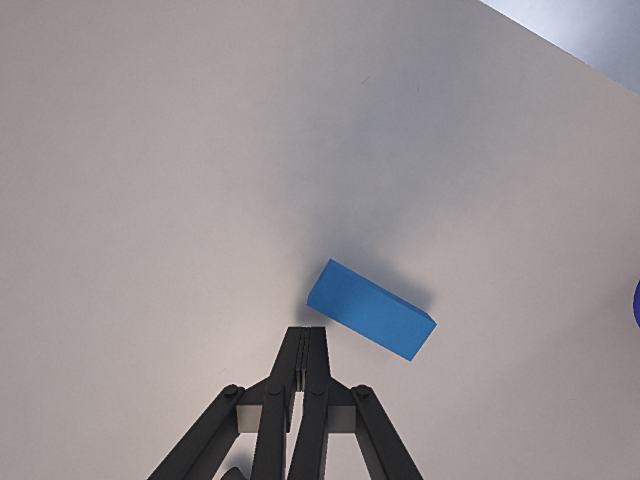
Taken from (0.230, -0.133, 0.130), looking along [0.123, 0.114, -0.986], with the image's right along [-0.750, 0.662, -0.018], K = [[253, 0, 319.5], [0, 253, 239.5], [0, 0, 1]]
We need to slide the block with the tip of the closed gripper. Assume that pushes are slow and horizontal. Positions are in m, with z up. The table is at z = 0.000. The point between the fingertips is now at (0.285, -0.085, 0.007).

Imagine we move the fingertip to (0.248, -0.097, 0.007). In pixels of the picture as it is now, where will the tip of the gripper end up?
(345, 276)

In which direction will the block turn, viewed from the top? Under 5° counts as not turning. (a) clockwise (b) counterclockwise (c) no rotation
a
